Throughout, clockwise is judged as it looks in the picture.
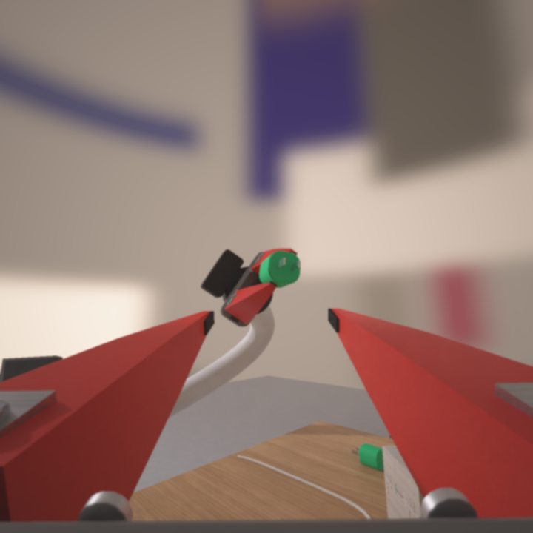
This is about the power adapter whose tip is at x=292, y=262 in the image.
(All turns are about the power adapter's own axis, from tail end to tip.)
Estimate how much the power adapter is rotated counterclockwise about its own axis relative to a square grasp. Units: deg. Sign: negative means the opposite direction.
26

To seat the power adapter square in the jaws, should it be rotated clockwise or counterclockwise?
Clockwise
